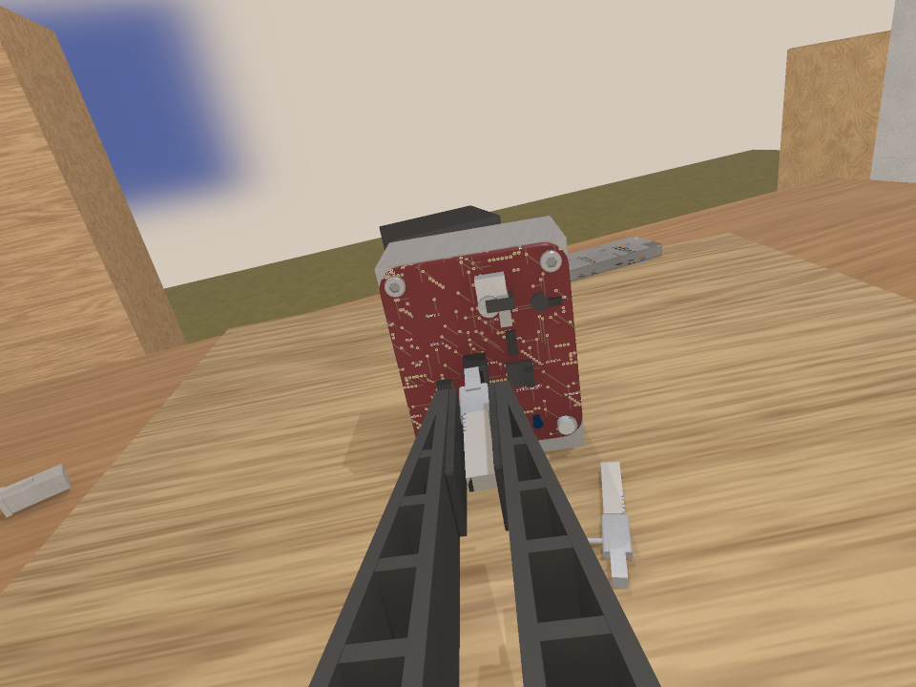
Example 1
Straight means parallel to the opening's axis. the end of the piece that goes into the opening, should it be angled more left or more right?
right

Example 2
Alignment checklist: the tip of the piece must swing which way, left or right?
right

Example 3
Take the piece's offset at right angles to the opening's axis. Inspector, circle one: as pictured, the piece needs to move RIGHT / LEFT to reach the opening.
Right

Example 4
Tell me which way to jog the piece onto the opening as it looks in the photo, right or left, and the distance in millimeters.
Right, 1.2 millimeters

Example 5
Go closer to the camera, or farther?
Farther.
